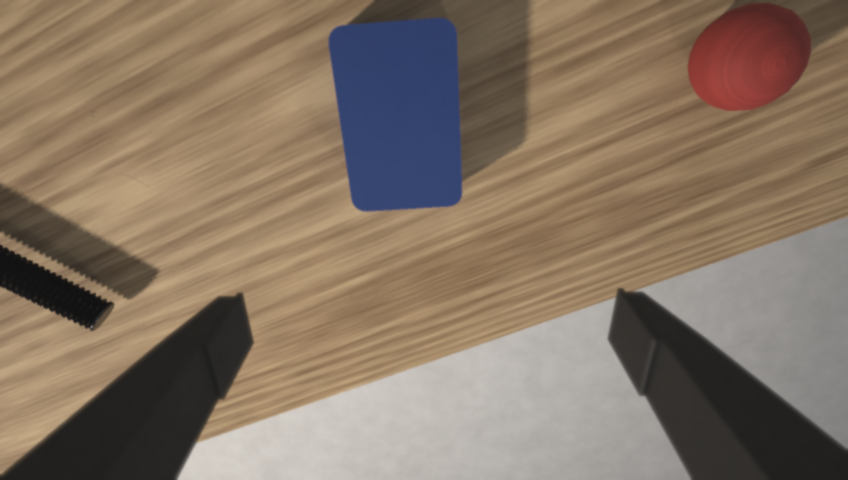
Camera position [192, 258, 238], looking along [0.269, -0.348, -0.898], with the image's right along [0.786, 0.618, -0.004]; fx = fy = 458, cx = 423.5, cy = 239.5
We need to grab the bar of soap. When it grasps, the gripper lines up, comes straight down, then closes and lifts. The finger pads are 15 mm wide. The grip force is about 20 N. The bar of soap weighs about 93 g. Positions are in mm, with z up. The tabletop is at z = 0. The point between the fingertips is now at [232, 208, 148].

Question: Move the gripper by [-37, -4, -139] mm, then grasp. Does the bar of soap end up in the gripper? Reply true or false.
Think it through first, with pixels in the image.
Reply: Open fingertips: [275, 117] and [451, 114]
Their height above the table: 10 mm
Way in: a finger hits the bar of soap at [453, 136].
Answer: false

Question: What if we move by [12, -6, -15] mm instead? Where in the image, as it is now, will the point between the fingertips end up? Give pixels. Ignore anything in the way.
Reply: [449, 320]

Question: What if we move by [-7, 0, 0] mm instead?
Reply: [405, 300]

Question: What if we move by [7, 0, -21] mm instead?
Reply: [447, 284]

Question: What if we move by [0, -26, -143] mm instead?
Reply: [398, 190]

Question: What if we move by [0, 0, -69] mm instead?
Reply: [428, 207]

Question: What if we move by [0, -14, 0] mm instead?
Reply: [393, 353]

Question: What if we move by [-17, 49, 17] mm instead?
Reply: [540, 119]

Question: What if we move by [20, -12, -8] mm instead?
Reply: [458, 363]
